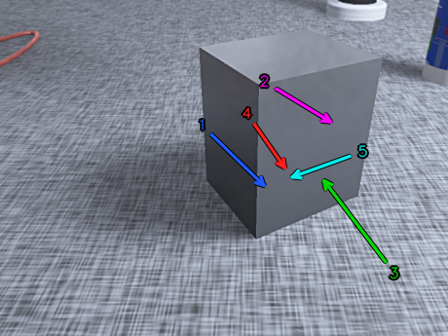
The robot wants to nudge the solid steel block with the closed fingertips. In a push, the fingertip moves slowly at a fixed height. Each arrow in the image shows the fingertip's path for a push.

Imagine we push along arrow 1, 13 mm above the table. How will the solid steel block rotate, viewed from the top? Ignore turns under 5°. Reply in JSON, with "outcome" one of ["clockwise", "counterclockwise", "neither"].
{"outcome": "counterclockwise"}
